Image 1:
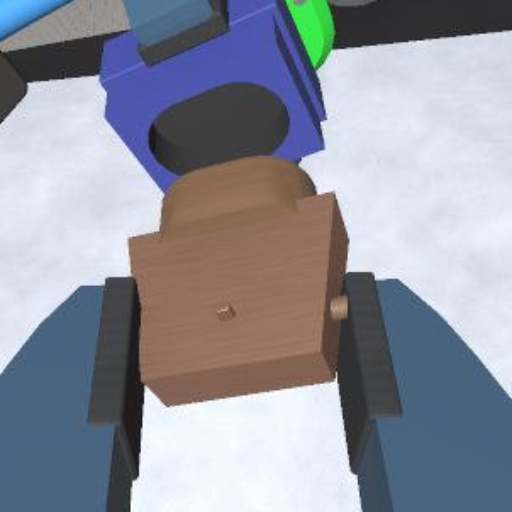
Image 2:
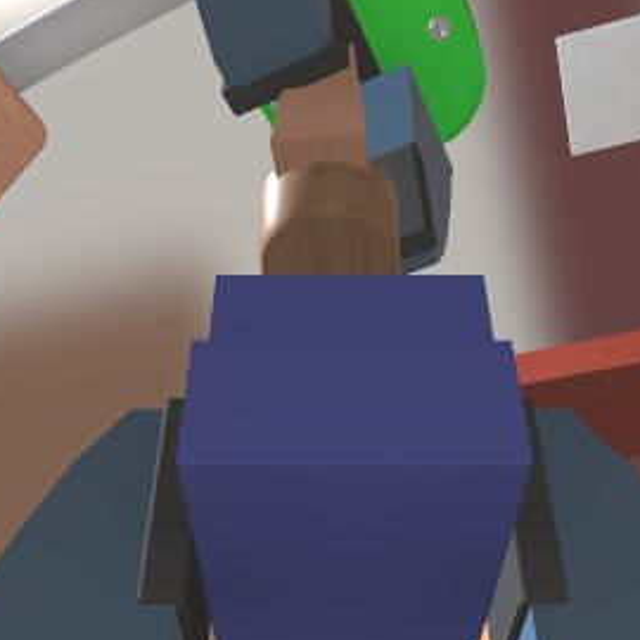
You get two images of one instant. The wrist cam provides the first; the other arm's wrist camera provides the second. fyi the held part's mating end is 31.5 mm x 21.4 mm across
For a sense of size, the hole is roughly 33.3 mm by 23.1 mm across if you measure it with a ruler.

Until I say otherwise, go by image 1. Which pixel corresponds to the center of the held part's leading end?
(238, 199)
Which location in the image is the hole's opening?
(218, 133)
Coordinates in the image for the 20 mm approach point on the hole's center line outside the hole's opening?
(220, 195)
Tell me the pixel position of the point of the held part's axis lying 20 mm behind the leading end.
(238, 278)
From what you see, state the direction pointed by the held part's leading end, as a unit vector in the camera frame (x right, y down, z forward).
[0.00, -0.81, 0.58]
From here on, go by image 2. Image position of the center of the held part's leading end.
(332, 289)
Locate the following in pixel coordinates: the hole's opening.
(347, 391)
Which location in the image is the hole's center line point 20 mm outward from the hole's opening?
(345, 287)
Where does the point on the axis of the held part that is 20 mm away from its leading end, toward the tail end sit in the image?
(332, 202)
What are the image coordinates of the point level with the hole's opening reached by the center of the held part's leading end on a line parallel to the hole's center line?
(332, 414)
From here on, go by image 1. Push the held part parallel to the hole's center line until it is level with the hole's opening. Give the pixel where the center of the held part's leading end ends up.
(234, 120)
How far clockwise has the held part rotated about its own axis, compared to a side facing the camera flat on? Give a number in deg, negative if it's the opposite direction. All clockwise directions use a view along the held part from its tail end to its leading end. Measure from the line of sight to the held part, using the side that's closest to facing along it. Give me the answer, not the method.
-19
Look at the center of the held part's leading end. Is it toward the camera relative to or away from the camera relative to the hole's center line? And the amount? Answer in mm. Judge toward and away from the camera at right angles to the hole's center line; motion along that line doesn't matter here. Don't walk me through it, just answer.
4 mm toward
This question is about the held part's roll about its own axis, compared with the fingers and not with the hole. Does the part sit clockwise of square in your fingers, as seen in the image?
No
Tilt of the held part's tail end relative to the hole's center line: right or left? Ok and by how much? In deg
3° left
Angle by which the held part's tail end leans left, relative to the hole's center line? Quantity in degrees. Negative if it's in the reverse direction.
3
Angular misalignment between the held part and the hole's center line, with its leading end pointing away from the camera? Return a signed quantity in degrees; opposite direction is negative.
-1
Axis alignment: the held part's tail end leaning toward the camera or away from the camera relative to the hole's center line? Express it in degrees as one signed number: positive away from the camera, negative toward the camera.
1
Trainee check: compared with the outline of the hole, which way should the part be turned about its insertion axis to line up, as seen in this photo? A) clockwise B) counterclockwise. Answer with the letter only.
B
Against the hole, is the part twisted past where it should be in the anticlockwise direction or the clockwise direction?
clockwise
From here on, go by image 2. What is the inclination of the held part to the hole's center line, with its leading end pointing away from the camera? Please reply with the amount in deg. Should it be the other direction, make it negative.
3
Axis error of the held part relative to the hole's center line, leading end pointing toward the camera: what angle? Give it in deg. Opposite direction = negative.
-3
